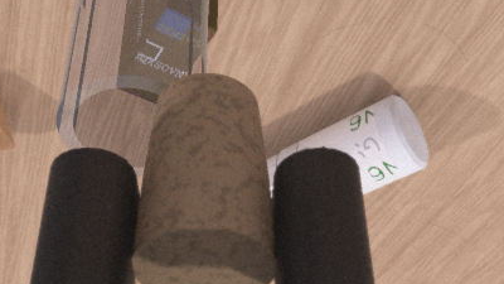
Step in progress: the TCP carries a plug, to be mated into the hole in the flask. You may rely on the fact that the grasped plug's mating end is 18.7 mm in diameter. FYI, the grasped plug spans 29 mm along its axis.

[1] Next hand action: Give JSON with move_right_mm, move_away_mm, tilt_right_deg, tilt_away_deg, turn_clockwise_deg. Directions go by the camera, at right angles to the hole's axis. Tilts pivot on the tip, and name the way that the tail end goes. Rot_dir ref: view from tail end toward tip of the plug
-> {"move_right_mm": -12.1, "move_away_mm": 7.2, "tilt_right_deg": 0, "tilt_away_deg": 0, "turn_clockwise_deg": 0}
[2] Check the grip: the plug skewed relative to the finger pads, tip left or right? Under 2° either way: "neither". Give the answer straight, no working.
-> neither
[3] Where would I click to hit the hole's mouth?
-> (131, 130)
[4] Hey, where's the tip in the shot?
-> (207, 111)
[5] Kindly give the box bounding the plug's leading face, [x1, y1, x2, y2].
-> [156, 73, 258, 145]
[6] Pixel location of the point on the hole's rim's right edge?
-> (189, 134)
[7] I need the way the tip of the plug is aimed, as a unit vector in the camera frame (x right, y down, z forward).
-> [0.00, -0.83, 0.55]
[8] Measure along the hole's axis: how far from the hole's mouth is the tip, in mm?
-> 1.3 mm
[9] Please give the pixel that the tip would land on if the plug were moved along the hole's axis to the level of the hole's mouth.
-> (207, 105)
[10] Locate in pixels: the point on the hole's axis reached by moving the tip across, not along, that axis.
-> (130, 136)
